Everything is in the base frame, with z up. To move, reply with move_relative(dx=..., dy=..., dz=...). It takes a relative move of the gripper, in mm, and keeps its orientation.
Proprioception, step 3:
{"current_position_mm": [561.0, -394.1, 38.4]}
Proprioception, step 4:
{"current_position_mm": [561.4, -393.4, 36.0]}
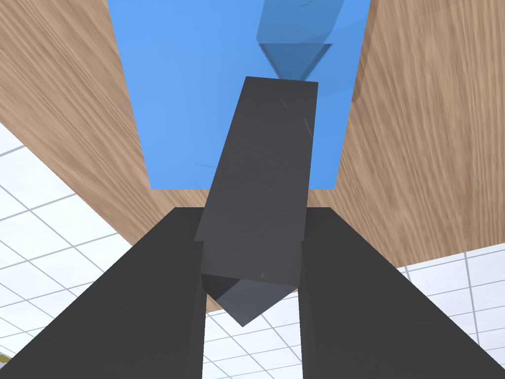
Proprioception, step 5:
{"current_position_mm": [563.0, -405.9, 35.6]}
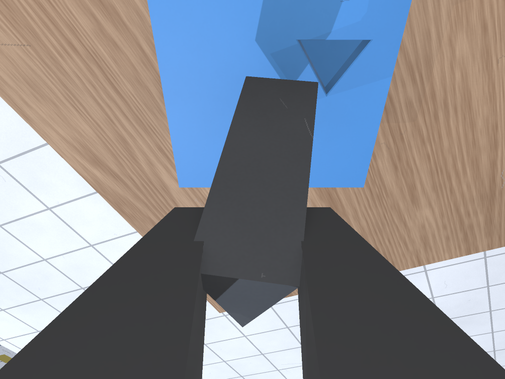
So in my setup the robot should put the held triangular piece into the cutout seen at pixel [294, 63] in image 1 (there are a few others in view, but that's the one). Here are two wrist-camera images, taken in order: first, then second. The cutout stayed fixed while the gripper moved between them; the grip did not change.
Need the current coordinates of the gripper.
[563.0, -405.9, 35.6]
